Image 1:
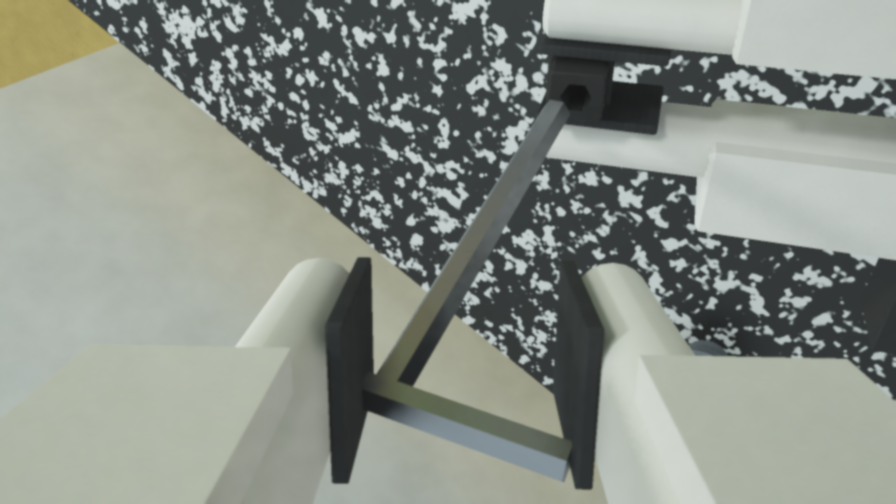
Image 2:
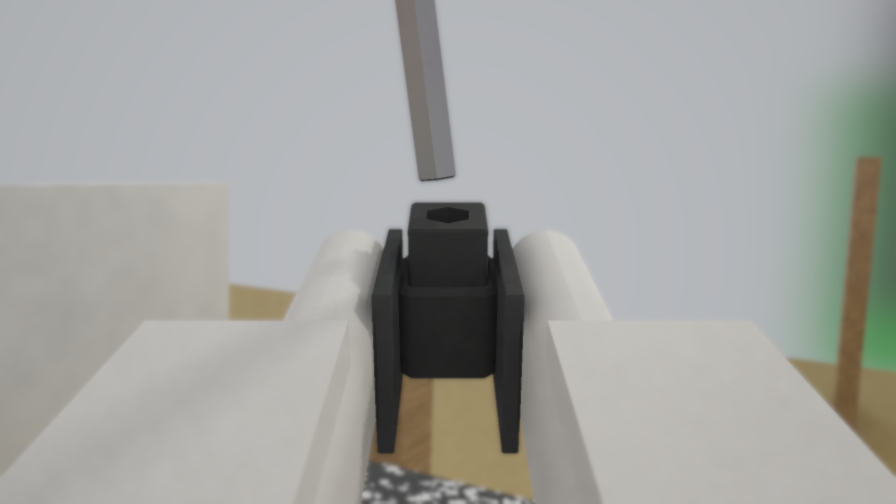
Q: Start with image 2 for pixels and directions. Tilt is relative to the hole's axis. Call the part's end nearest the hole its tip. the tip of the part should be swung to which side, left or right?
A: left
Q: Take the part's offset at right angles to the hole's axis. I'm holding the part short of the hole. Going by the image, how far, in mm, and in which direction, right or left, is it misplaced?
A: 1 mm, left
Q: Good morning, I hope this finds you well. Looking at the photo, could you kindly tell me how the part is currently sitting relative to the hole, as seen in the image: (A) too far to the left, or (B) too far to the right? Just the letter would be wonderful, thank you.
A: A
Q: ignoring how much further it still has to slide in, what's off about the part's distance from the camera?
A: it's too far
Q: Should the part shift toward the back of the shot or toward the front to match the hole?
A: Toward the front
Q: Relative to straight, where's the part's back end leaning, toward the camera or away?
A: It's leaning away from the camera.
